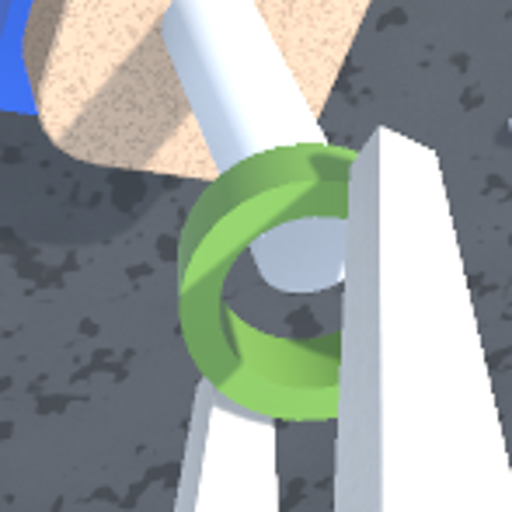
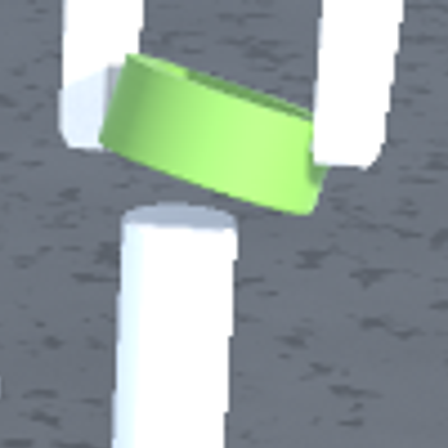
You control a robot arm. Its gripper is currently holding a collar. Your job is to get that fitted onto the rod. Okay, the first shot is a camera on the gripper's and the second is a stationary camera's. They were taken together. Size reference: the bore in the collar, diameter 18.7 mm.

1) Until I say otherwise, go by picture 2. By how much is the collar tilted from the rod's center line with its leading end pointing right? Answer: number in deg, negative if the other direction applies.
-16.2
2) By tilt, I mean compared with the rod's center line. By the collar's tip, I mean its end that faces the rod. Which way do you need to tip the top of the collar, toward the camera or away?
toward
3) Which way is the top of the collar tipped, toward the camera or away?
away
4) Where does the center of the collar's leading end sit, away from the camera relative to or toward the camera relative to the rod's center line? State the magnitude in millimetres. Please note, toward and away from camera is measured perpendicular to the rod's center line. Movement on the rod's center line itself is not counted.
Away, 3 mm
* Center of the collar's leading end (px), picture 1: [303, 260]
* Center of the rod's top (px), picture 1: [315, 247]
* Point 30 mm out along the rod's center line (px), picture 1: [412, 453]
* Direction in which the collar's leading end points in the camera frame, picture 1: [-0.17, -0.41, 0.90]
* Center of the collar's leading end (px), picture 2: [204, 177]
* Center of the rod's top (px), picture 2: [179, 219]
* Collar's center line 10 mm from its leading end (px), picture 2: [233, 93]
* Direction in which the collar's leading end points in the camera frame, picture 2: [-0.31, 0.90, 0.30]
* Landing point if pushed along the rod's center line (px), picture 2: [202, 214]
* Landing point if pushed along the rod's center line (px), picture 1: [292, 234]
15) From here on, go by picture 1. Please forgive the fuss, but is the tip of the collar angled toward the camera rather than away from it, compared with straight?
No
